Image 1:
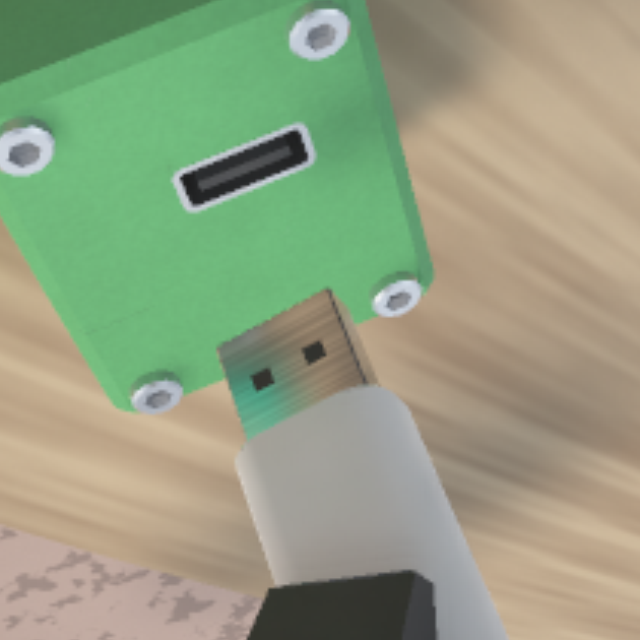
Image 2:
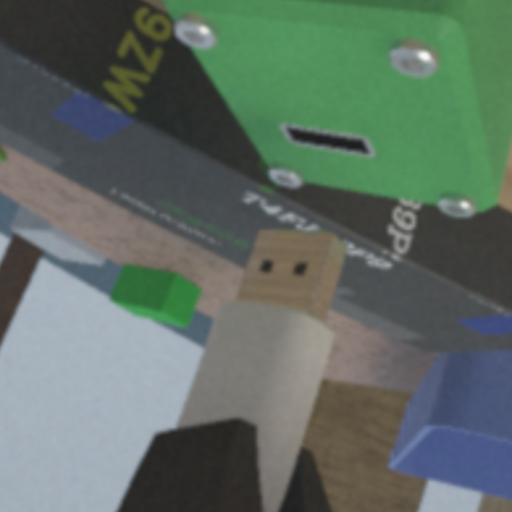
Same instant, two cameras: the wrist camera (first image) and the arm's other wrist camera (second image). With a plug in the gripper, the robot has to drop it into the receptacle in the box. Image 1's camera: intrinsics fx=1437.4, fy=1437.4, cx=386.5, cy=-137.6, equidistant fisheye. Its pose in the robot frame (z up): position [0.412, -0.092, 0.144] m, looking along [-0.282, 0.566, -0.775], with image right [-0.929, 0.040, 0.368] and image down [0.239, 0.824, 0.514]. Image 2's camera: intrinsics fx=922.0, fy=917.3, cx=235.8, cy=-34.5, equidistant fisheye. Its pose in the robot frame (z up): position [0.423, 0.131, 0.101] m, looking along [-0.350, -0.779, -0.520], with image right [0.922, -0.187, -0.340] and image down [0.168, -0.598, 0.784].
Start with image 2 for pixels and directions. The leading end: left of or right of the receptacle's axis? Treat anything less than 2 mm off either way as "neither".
neither

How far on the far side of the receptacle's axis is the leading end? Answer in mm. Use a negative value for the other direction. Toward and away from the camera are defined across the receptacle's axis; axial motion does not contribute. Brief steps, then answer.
Image 2: leading end at [303, 237], receptacle at [327, 140]
Image 1: leading end at [281, 326], receptacle at [244, 168]
Let g be the gap along the axis, d the offset away from image 2's camera, and s the offset to the right in image 2
s ≈ 1.3 mm
In image 2 it looks 13.6 mm out along the axis: 0.92 g + 0.39 d = 13.6
In image 1 it looks 14.6 mm out along the axis: 0.73 g - 0.62 d - 0.28 s = 14.6
Solving: g = 16.7 mm, d = -4.5 mm
Answer: -4.5

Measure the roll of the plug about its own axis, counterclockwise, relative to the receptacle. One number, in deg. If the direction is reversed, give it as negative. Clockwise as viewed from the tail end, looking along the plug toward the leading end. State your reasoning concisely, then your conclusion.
Across its leading end, its midline runs from [267, 235] to [341, 238]
Matched to the receptacle, that would run from [262, 230] to [345, 243]
So it's rolled about 15° counterclockwise
Answer: 15

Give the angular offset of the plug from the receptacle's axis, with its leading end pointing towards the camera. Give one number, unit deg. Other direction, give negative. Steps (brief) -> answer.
If it were straight, the plug would be seen about 73° from end-on
It's seen about 69° from end-on
Its tail end leans 73 - 69 = 4° towards the camera, so its leading end points away from the camera
Answer: -4
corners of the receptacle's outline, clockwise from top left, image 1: [178, 175], [298, 127], [309, 160], [192, 207]
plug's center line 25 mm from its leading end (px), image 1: [369, 560]
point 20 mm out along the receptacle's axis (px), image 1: [313, 319]
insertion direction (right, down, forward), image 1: [-0.37, -0.51, 0.77]
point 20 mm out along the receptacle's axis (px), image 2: [283, 263]
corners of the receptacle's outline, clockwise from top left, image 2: [284, 125], [363, 138], [370, 154], [293, 141]
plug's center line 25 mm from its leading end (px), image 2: [246, 409]
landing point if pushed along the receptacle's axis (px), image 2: [339, 131]
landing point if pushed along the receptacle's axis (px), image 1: [227, 201]

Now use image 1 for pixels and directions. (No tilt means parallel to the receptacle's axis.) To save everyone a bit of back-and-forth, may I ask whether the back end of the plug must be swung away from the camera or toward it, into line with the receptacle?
Toward

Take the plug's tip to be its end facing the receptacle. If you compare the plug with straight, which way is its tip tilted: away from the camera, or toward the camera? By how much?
Toward the camera, 3 degrees

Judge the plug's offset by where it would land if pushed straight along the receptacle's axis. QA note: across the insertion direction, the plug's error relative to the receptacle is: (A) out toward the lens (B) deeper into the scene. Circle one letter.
B

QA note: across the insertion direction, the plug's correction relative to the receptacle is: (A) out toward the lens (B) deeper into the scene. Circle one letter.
A

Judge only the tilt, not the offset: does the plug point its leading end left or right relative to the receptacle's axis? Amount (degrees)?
right, 3°

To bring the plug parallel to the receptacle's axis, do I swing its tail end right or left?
right
